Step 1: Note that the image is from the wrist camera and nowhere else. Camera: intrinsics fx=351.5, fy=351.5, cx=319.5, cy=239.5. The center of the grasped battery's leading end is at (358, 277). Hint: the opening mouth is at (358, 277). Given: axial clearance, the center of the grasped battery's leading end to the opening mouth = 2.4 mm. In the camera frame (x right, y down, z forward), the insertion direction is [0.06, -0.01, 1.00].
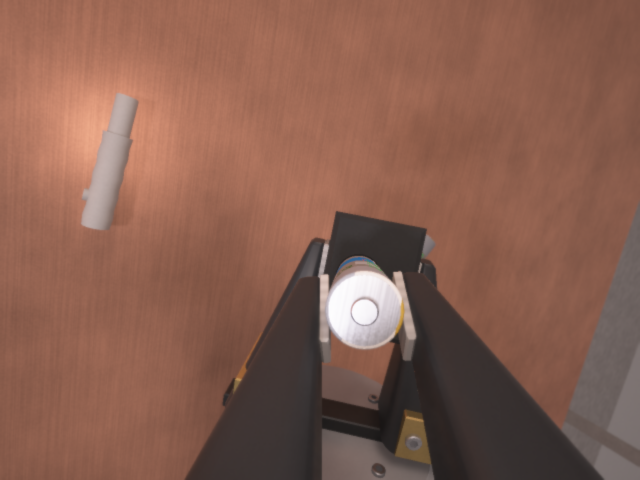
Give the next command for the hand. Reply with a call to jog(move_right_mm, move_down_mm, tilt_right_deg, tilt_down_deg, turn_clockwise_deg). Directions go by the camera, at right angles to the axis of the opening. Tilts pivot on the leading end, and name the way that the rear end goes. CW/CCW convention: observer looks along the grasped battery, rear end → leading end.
jog(0.1, 0.1, 2, 0, 0)
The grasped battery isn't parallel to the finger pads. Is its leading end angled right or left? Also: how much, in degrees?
right, 2 deg
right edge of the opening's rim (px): (381, 277)
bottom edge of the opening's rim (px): (358, 300)
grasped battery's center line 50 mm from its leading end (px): (364, 310)
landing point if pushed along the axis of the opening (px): (358, 277)
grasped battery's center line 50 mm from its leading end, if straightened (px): (372, 310)
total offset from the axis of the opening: 0 mm
